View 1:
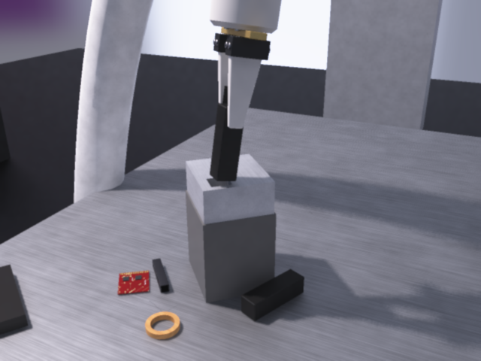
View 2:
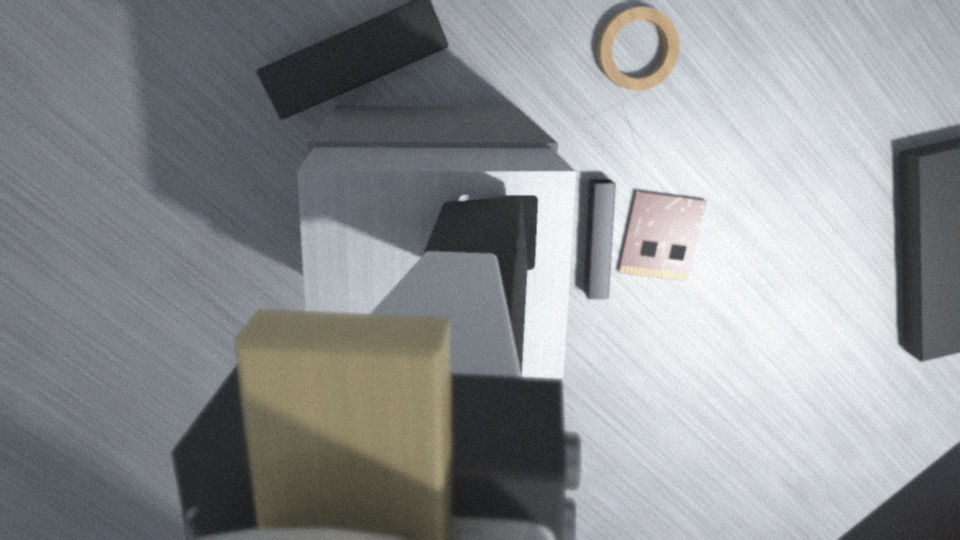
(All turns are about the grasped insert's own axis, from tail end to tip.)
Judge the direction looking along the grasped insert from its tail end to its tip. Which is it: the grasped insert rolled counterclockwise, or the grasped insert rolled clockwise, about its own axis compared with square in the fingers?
Counterclockwise

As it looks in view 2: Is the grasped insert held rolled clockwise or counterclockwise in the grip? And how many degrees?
6° counterclockwise
